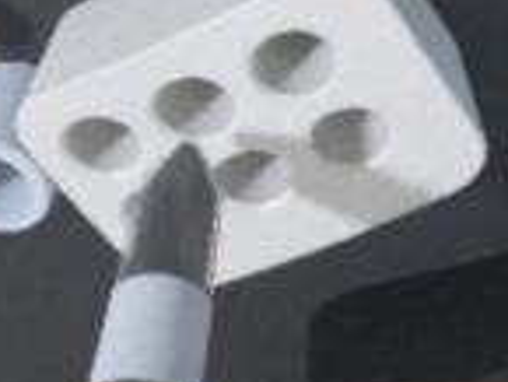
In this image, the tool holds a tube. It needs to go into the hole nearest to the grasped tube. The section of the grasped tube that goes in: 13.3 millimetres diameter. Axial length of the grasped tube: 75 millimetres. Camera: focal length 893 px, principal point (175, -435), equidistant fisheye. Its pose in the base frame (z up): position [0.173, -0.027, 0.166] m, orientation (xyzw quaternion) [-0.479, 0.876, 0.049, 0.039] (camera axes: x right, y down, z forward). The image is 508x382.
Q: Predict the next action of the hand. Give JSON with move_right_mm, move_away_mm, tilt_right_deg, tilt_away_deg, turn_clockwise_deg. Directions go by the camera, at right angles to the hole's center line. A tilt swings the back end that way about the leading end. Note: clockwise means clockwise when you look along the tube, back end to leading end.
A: {"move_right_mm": 0.0, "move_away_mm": -0.3, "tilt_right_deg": 0, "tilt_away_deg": 0, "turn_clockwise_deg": 0}
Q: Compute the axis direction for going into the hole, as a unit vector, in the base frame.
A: [0.00, 0.00, -1.00]
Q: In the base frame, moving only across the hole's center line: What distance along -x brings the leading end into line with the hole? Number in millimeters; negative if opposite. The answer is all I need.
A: 0
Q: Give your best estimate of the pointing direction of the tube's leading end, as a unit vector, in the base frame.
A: [0.00, 0.00, -1.00]
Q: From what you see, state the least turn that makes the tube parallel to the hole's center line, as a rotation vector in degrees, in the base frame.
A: [0, 0, 0]
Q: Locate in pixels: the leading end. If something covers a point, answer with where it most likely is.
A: (189, 146)
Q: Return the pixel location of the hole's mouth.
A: (195, 112)
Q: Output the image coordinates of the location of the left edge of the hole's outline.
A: (155, 106)
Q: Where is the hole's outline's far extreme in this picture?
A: (190, 141)
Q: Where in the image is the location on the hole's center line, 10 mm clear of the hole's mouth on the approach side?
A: (189, 146)
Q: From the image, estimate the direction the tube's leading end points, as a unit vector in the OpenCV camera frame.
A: [0.11, -0.04, 0.99]
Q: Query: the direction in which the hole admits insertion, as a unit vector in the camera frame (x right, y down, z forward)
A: [0.12, -0.05, 0.99]
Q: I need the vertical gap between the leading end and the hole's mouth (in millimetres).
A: 10 mm
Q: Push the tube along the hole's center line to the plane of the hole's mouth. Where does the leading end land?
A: (194, 113)
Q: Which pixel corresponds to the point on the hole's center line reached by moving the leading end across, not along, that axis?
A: (189, 144)
